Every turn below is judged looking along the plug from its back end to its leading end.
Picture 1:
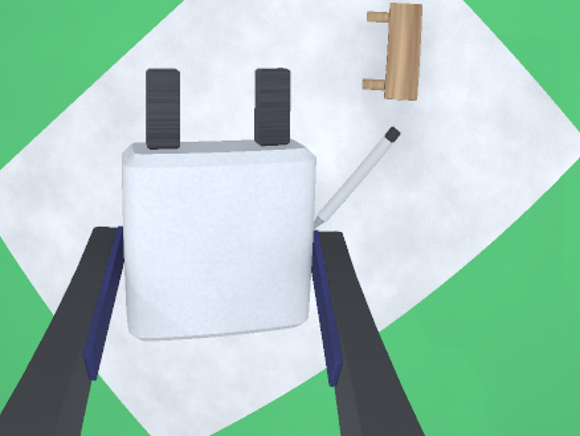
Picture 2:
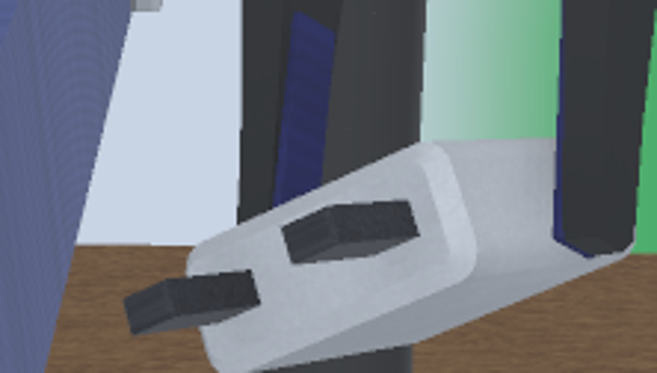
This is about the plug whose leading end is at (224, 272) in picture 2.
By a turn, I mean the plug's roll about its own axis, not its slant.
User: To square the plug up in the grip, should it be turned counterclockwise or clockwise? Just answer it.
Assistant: Counterclockwise
